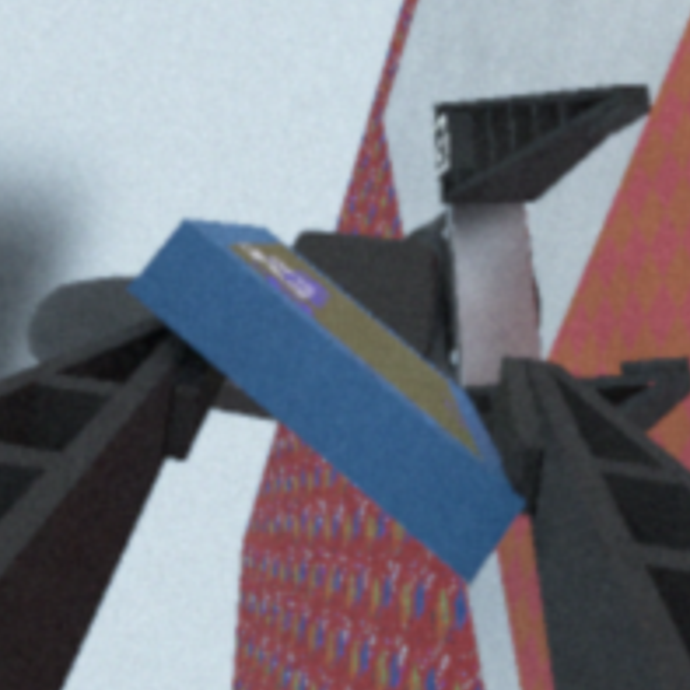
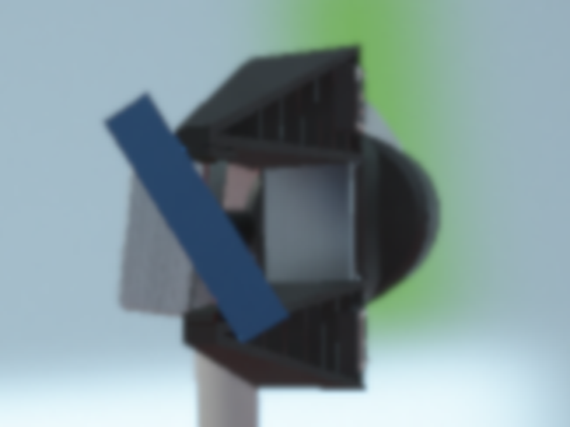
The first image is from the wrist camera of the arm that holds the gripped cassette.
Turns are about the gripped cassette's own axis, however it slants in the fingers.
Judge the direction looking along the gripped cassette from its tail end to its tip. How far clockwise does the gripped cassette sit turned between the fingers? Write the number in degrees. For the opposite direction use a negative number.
30
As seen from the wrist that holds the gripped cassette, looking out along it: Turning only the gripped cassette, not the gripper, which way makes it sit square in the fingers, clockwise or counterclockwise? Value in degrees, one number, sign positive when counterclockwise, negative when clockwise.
30
